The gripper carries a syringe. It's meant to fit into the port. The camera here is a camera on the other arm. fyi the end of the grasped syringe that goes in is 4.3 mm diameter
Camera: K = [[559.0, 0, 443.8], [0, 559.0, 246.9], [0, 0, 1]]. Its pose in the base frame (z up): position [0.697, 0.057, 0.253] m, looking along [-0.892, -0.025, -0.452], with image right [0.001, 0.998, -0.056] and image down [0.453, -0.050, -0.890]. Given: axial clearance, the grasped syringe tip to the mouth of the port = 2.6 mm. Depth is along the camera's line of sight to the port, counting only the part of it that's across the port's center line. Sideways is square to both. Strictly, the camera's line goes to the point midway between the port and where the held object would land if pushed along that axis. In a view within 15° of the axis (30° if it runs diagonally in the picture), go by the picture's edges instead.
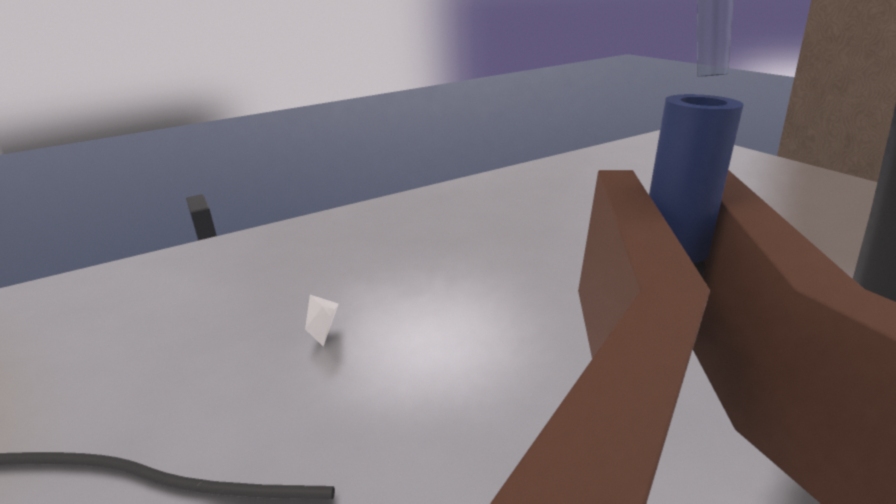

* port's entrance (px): [703, 101]
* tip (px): [712, 75]
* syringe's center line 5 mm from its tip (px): [714, 30]
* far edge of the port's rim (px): [704, 97]
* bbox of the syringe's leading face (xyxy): [696, 73, 728, 76]
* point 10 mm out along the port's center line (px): [722, 9]
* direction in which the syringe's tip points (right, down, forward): [0.10, 0.95, 0.29]
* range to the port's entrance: 7.5 cm
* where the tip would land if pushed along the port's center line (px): [707, 97]
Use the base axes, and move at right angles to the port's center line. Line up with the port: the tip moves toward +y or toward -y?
-y
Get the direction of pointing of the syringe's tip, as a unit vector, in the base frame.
[0.17, 0.04, -0.98]
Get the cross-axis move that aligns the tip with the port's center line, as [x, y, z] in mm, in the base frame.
[2.5, -1.5, 0.1]
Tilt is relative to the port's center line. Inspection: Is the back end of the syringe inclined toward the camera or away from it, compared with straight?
The back end is inclined 6° away from the camera.
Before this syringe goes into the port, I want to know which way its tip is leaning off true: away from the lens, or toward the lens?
Toward the lens
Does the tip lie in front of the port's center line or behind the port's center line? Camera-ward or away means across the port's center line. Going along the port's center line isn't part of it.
behind
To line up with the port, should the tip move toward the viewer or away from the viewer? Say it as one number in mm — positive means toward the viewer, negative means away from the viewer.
2.9
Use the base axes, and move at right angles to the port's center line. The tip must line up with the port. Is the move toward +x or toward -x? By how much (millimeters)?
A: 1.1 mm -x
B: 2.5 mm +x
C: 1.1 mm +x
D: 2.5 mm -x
B
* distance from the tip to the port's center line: 2.9 mm
